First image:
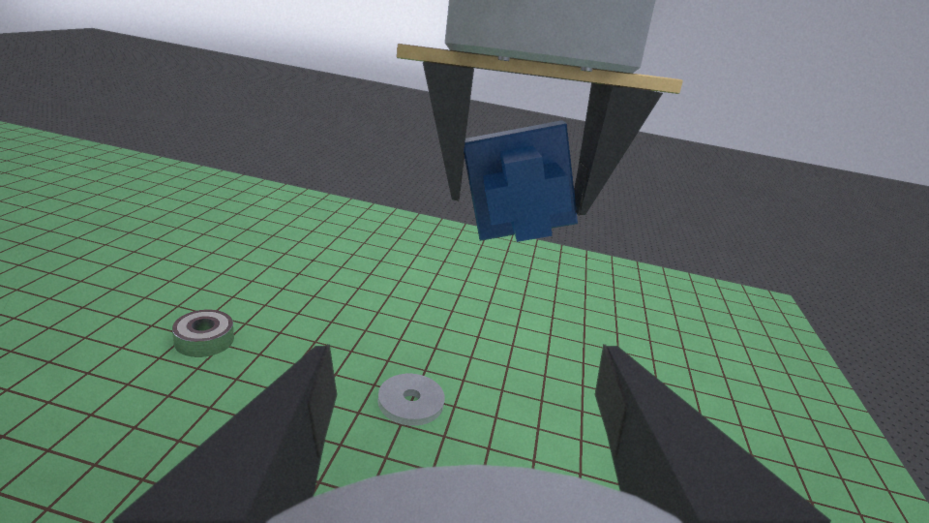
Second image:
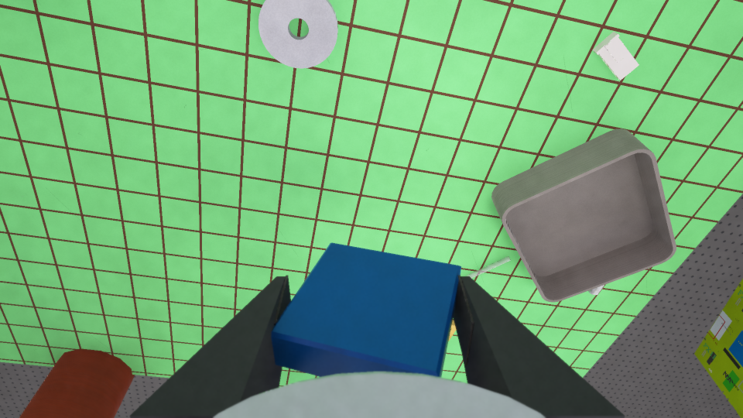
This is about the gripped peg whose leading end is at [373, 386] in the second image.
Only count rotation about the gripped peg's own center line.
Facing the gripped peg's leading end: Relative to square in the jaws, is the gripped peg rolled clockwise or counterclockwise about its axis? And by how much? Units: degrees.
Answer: Counterclockwise, 17°

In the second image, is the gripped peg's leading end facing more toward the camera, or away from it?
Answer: Away

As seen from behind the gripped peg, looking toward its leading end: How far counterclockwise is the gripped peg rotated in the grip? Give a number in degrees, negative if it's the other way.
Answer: -17
